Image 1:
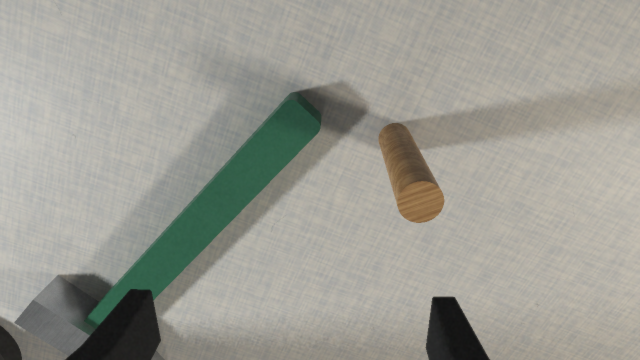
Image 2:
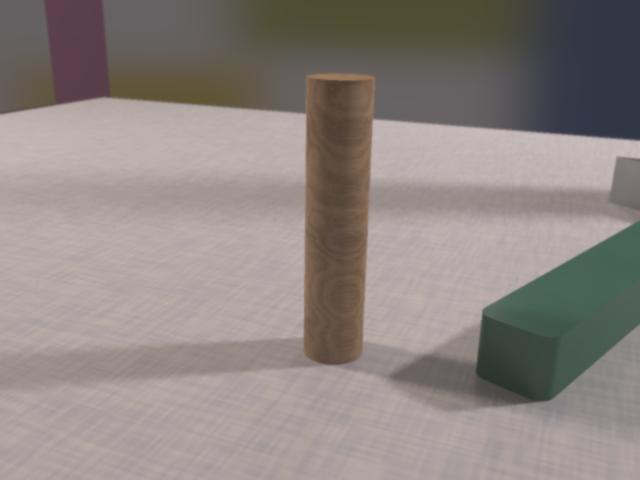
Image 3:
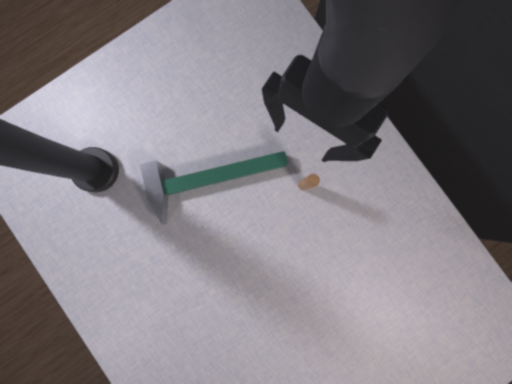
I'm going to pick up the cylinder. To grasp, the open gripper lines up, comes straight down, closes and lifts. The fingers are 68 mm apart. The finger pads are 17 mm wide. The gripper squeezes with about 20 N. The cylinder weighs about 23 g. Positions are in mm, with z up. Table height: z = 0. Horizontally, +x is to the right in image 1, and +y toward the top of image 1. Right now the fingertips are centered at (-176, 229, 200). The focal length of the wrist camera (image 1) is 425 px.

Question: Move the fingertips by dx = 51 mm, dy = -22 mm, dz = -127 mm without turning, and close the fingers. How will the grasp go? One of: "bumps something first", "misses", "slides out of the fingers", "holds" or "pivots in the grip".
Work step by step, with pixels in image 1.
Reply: Open fingertips: (346, 189) and (472, 191)
Their height above the table: 73 mm
Way in: clear.
The fingers overlap it by 26 mm from their tips.
Width at the pads: 21 mm
Once gripped, the pads press on it head-on.
Weight: about 23 g
Center of mass: (405, 164), 6 mm horizontally from the middle of where it's gripped
The pads can hold that.
Answer: holds
